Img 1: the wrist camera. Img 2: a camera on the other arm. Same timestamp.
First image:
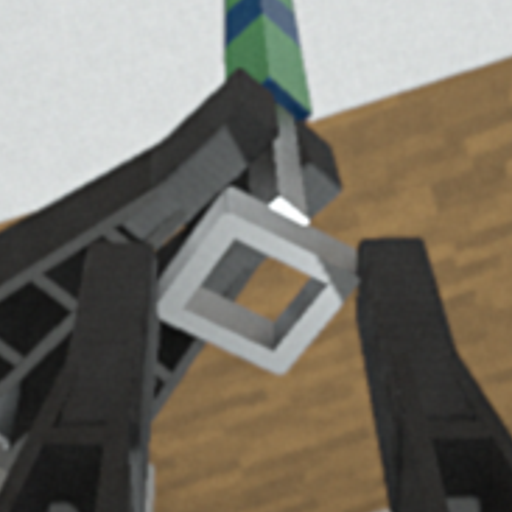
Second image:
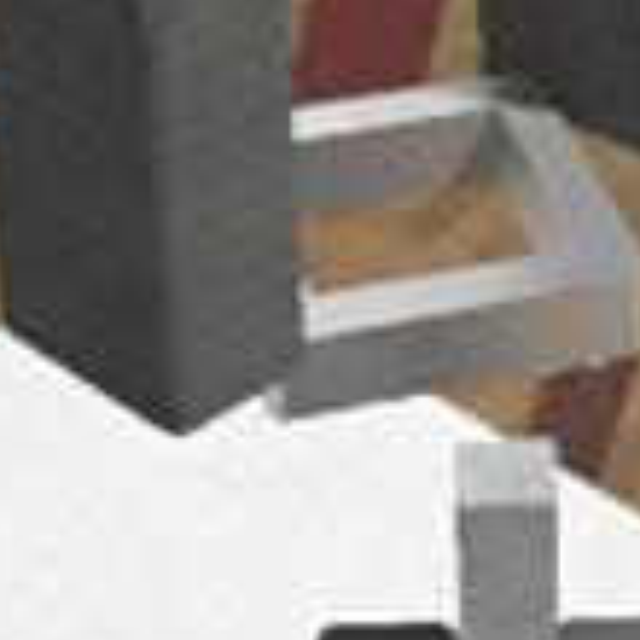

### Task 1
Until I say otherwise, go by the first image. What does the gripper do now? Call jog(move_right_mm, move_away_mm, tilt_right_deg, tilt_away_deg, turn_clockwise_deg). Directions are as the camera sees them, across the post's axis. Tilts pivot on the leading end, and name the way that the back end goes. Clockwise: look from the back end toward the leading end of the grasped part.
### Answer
jog(4.3, 3.5, 4, -4, 15)

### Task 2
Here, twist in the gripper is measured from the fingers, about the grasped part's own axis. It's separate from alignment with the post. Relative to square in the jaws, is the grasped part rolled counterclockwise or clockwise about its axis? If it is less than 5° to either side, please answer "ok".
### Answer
clockwise
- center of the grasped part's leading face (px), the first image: (256, 267)
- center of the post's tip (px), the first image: (279, 222)
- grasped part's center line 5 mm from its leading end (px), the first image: (254, 292)
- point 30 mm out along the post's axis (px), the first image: (292, 356)
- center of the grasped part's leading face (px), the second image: (412, 274)
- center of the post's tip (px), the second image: (504, 471)
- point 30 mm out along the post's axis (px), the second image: (498, 49)
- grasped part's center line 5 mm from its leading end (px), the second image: (410, 207)
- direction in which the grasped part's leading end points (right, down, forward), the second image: [0.02, 0.89, 0.45]
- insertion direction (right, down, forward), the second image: [0.02, 0.93, 0.36]
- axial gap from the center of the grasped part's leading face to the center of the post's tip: 15.4 mm
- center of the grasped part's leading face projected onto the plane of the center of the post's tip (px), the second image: (419, 482)
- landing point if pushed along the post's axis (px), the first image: (252, 206)
